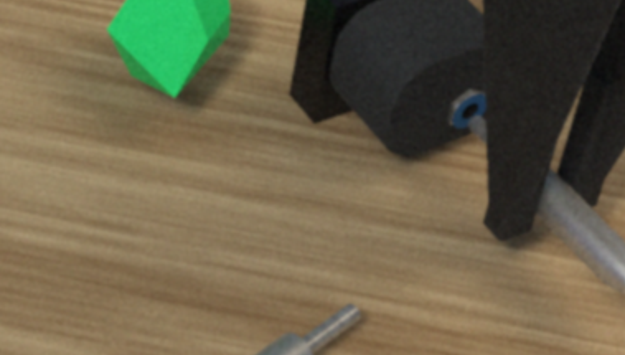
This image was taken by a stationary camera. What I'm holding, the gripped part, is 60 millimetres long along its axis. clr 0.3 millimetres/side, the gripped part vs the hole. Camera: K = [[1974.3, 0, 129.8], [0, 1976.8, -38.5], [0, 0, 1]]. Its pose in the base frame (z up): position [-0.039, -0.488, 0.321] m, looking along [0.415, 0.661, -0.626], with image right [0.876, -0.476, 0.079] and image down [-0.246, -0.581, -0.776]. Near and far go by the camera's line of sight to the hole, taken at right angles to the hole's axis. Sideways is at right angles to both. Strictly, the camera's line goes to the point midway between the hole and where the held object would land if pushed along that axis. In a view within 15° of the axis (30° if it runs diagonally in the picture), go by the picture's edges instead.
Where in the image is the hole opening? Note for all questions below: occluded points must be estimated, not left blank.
(470, 111)
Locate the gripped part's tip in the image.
(473, 120)
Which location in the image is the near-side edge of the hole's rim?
(466, 107)
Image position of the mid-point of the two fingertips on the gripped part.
(540, 214)
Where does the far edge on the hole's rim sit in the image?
(473, 114)
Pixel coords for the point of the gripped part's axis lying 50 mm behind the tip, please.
(609, 257)
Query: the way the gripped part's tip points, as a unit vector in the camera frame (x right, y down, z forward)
[-0.45, -0.52, 0.73]
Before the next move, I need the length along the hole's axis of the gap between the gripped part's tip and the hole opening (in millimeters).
1.4 mm
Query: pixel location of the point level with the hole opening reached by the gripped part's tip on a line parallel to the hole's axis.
(469, 117)
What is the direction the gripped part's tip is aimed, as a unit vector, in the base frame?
[0.03, 1.00, -0.09]
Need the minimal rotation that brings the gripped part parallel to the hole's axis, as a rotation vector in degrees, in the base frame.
[5, 0, 2]
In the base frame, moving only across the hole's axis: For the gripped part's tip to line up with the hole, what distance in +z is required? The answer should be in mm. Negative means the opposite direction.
2.1
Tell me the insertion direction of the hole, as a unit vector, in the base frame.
[0.00, 1.00, 0.00]
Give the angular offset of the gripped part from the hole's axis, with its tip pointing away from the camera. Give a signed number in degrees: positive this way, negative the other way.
5
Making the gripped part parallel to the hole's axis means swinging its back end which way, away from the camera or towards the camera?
away
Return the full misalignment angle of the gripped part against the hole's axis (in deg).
5°
